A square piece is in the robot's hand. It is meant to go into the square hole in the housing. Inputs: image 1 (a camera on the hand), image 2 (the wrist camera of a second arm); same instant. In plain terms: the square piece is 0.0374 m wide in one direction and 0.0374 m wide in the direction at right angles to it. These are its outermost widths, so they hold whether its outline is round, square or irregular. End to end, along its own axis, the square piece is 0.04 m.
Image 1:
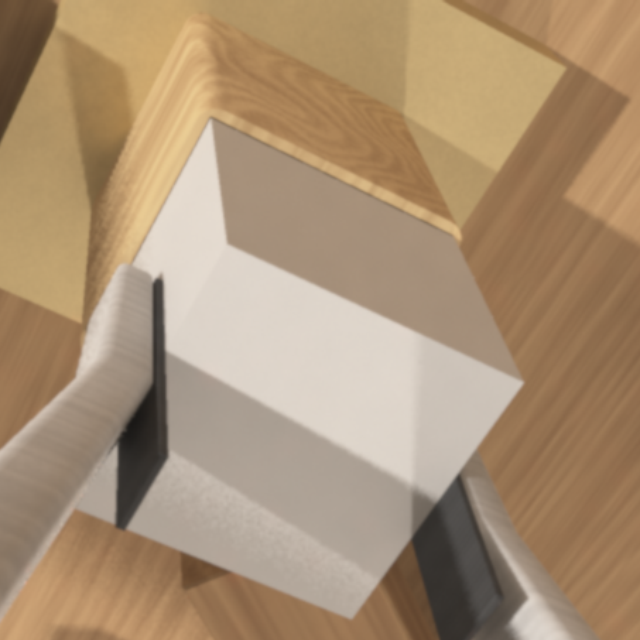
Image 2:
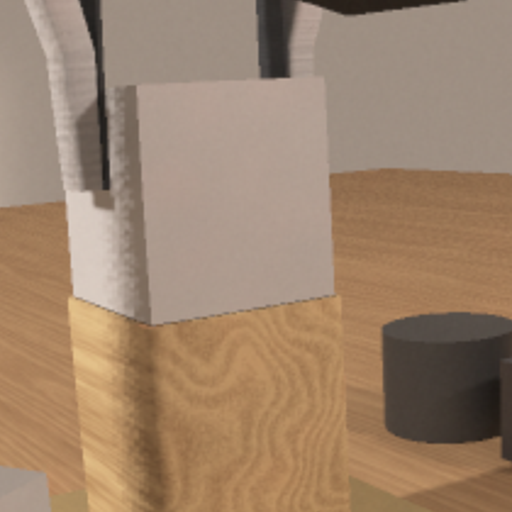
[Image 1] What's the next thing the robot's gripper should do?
It's lined up and straight, so guide it straight in.
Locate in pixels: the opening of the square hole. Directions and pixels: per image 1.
(267, 292)
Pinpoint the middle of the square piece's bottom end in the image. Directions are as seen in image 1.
(267, 292)
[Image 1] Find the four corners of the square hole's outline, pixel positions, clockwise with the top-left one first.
(210, 115), (455, 235), (316, 446), (86, 346)
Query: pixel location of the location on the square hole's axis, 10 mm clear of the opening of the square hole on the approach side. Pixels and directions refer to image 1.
(273, 324)
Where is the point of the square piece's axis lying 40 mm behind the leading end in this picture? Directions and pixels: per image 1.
(294, 445)
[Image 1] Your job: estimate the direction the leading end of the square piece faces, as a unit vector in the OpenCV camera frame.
[-0.01, -0.51, 0.86]
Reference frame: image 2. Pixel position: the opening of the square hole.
(199, 296)
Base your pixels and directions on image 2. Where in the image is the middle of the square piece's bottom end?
(199, 295)
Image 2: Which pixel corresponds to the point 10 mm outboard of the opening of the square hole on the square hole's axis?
(195, 245)
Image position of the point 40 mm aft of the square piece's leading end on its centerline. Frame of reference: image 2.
(186, 86)
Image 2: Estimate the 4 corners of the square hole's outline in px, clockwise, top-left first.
(72, 297), (236, 273), (336, 295), (151, 326)
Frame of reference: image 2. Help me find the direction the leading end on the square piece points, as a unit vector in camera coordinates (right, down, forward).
[0.05, 0.99, 0.10]
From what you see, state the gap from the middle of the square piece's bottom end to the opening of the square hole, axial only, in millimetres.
0.2 mm
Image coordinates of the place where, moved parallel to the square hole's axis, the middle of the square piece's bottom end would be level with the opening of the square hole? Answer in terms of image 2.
(199, 296)
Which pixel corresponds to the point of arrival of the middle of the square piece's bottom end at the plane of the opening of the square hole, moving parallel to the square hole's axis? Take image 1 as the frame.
(267, 292)
